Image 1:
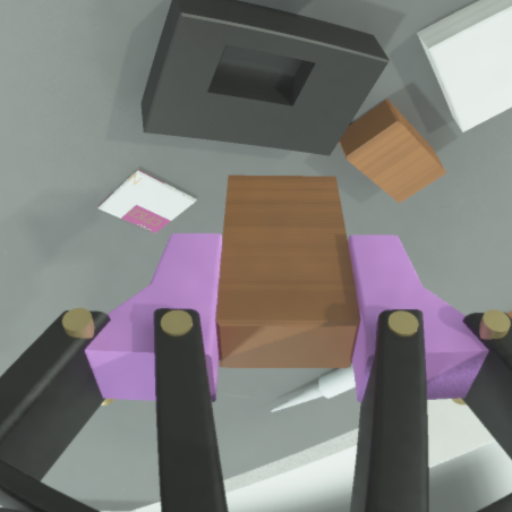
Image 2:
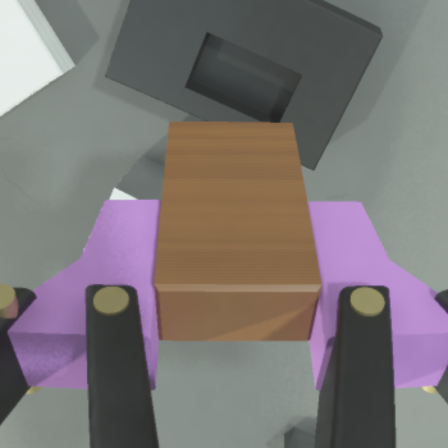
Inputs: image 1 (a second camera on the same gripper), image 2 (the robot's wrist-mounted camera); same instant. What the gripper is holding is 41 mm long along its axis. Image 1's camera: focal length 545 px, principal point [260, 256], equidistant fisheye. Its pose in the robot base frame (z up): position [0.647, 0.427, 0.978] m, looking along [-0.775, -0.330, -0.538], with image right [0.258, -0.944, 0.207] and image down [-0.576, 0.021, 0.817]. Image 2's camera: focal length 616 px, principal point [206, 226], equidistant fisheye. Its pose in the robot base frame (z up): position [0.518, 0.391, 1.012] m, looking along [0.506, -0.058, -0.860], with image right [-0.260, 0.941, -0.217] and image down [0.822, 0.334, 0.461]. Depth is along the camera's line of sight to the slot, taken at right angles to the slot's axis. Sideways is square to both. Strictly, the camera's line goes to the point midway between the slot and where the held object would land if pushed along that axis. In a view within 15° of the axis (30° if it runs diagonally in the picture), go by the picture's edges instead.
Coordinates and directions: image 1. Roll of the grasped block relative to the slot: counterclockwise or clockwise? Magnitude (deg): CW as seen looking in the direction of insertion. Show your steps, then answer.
Across its tip, its midline runs from [232, 197] to [330, 198]
Matched to the slot, that would run from [234, 183] to [326, 211]
So it's rolled about 20° counterclockwise
Answer: 20° counterclockwise
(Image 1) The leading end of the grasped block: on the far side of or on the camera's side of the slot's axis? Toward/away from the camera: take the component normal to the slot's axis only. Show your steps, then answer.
Image 1: tip at [281, 197], slot at [261, 77]
Image 2: tip at [230, 147], slot at [242, 80]
Let g be the gap along the axis, d the offset away from image 1's camera, and s the offset to the right in image 1
s ≈ -4.5 mm
In image 1 it looks 26.0 mm out along the axis: 0.63 g + 0.77 d + 0.02 s = 26.0
In image 2 it looks 11.8 mm out along the axis: 0.3 g - 0.68 d + 0.67 s = 11.8
Solving: g = 44.2 mm, d = -2.3 mm
Answer: camera's side
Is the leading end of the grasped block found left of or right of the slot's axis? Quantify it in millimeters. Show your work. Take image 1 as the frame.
Tip at [281, 197], slot at [261, 77]
Gap along the axis ≈ 44.4 mm
Pushed straight in, it lands at [243, 75]
Its miss has a component of 16.6 px left
Scale that way ≈ 3.67 px/mm
Offset = 16.6 / 3.67 = 4.5 mm
Answer: 4.5 mm left
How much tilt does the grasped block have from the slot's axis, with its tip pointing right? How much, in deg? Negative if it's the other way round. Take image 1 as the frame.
8
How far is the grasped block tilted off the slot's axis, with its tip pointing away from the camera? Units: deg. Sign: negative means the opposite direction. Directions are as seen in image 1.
17
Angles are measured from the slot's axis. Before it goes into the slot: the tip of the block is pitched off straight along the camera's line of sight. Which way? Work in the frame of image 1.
Away from the lens
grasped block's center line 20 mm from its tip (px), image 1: [283, 259]
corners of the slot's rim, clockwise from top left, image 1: [225, 44], [315, 63], [293, 106], [206, 92]
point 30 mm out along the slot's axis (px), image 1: [287, 152]
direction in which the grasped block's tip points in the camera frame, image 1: [0.01, -0.67, 0.74]
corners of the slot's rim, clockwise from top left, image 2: [206, 31], [302, 74], [276, 129], [184, 87]
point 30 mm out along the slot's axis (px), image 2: [219, 115]
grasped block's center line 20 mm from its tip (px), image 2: [233, 217]
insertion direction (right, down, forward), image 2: [0.22, -0.46, 0.86]
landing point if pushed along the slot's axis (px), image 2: [261, 87]
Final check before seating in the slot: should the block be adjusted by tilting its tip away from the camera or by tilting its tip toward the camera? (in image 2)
It should be adjusted by tilting its tip 7° away from the camera.
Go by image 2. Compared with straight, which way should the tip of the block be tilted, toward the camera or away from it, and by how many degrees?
Away from the camera, 7°
